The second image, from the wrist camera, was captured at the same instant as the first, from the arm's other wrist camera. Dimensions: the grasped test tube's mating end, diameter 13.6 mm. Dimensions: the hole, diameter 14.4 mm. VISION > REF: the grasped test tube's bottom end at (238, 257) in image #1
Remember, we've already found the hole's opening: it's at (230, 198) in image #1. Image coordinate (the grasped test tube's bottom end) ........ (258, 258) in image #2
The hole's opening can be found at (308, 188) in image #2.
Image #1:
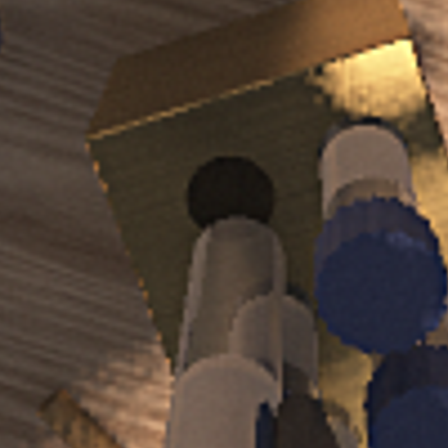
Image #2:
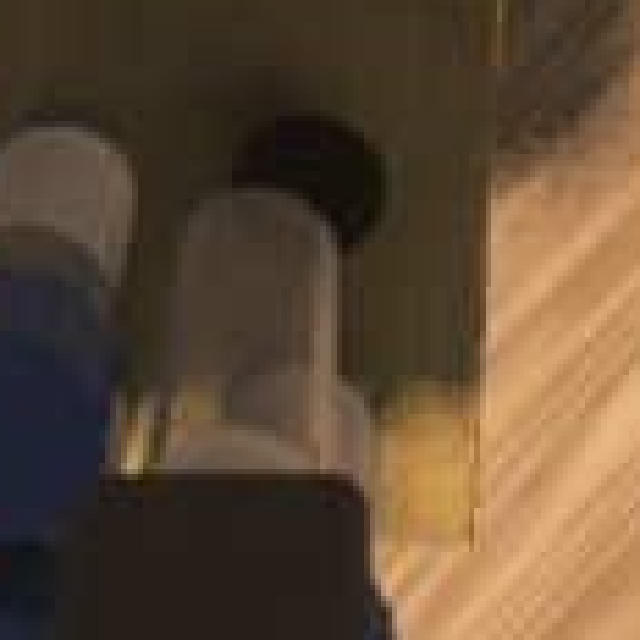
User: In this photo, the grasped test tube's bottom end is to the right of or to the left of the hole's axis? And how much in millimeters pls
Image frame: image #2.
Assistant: Left, 3.9 mm
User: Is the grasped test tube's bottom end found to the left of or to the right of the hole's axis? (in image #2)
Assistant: Left
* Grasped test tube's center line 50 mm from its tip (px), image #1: (225, 412)
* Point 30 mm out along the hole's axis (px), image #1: (223, 270)
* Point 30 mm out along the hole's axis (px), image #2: (301, 318)
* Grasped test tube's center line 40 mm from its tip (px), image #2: (239, 465)
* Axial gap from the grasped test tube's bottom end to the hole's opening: 16.1 mm
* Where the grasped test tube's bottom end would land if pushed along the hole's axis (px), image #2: (264, 192)
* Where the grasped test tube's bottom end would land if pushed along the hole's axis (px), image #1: (241, 219)
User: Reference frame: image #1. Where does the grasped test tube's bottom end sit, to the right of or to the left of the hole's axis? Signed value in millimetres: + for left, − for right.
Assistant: -2.1
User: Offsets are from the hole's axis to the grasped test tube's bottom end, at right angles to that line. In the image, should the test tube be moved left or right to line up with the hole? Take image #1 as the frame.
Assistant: Left
